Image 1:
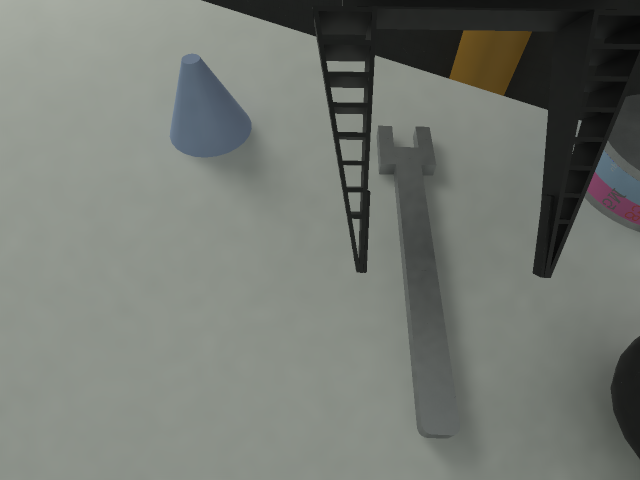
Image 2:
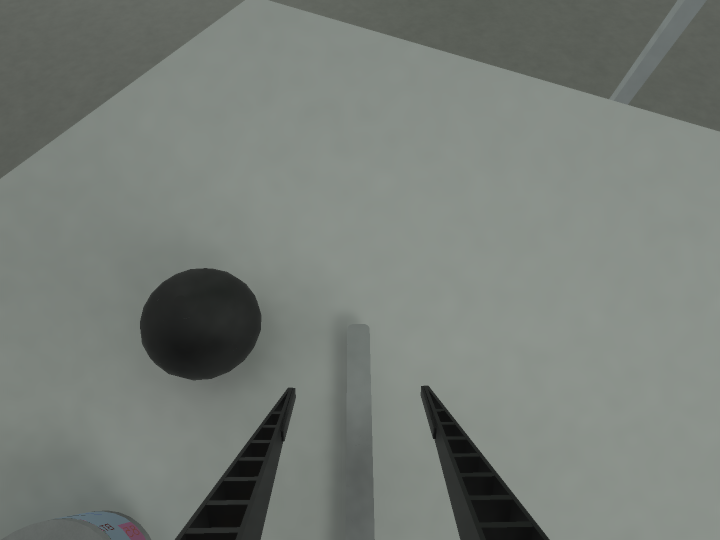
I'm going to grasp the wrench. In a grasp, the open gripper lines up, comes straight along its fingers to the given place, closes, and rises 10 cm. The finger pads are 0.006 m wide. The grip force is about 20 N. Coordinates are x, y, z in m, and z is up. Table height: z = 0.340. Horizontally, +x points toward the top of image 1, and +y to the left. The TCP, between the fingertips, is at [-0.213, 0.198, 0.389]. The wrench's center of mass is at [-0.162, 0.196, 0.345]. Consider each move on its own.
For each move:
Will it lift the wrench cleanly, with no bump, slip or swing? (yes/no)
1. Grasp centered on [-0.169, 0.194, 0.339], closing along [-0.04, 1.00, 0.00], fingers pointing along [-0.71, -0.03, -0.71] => no
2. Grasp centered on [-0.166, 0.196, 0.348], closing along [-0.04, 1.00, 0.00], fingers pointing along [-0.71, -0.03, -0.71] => yes
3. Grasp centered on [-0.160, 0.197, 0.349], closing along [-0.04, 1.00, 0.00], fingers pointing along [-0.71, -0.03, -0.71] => yes
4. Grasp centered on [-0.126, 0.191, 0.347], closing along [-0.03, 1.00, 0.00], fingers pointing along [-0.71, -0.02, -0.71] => yes
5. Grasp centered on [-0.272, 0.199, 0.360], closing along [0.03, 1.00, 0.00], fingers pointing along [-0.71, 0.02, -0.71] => no
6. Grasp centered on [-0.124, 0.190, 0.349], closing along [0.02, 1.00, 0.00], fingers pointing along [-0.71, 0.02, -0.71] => yes
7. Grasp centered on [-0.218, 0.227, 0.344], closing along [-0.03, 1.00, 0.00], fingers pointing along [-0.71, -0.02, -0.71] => no
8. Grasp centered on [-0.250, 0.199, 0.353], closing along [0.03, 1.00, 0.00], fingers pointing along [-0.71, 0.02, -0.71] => no
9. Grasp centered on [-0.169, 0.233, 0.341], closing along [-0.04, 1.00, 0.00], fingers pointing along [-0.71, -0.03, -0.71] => no
